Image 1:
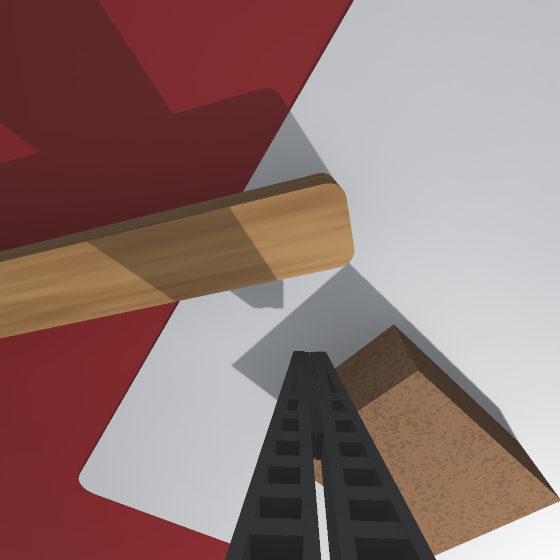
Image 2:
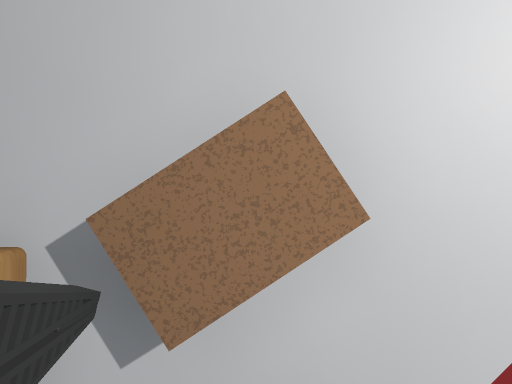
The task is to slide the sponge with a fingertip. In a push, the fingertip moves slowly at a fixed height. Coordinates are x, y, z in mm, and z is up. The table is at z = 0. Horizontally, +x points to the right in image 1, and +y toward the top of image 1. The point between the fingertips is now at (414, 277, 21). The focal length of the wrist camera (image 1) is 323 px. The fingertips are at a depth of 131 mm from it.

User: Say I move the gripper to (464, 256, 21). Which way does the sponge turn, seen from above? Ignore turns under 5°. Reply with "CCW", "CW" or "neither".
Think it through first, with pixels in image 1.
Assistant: The push goes from (309, 363) to (424, 403).
In image 1, it goes mostly right.
The center of mass is at (414, 450). Projected to the push's height, it's at (418, 461).
The push's line passes above the center of mass.
Pushing right, above the center of mass, turns it clockwise.
Answer: CW

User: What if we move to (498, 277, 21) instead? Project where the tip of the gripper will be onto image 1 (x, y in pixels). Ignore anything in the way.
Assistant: (521, 367)

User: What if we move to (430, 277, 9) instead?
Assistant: (343, 345)
